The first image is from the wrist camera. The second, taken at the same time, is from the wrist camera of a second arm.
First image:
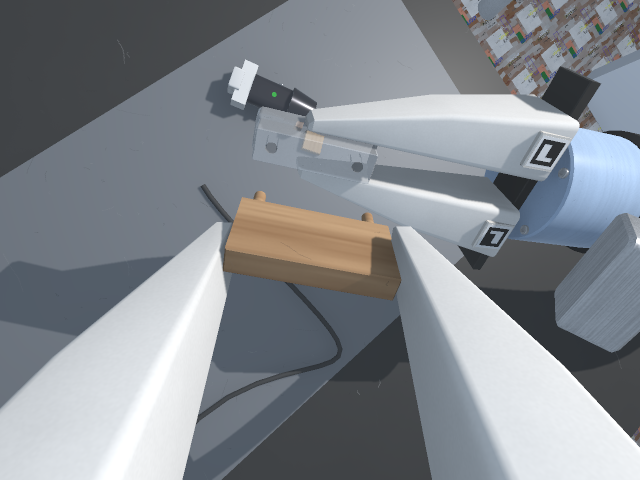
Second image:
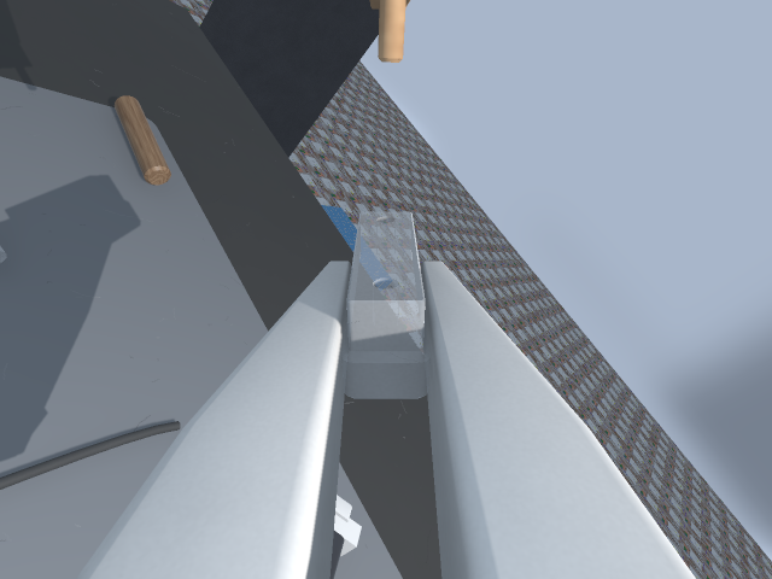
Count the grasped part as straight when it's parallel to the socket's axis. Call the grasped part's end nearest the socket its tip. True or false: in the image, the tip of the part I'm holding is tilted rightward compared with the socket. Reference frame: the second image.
False
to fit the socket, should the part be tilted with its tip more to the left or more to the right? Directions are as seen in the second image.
right
